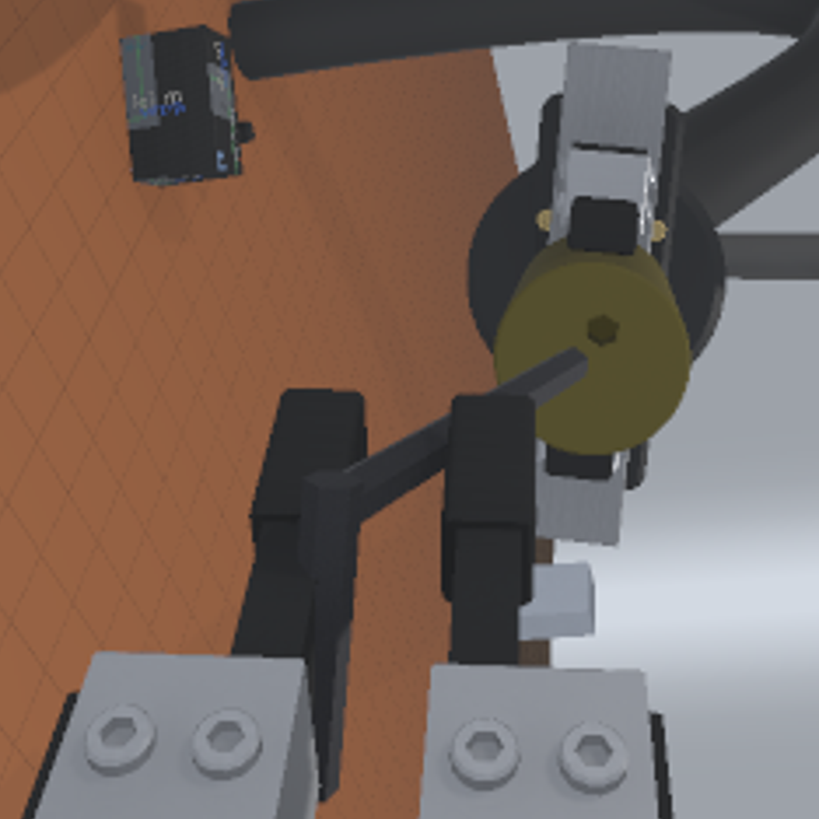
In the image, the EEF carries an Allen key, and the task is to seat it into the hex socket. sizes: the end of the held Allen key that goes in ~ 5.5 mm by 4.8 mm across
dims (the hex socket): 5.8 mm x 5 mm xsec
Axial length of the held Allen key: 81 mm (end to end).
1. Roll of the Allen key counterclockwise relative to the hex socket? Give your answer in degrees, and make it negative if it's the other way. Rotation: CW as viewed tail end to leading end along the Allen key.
0

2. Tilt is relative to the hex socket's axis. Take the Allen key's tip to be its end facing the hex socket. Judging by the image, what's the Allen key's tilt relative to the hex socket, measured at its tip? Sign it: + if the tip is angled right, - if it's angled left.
15°

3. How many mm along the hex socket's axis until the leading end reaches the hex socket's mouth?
Unclear from nearly end-on: roughly 14 to 36 mm. A side view would help.

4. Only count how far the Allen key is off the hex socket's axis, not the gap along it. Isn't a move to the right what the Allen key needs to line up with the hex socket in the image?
Yes

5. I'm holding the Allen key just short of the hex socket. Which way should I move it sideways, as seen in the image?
Right.

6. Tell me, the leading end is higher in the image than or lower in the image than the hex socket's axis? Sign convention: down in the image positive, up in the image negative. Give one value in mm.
-0.2

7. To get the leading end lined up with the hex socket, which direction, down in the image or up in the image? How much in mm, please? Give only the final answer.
0.2 mm down

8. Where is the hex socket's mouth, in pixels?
(602, 331)

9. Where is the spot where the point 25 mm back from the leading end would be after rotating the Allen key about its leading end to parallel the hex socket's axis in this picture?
(568, 404)

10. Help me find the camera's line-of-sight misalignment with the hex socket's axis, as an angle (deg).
11

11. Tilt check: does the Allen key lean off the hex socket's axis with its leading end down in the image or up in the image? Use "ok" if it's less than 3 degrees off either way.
ok

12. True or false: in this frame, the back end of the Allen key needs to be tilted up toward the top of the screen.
False

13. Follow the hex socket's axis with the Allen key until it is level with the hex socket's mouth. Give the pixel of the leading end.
(577, 329)
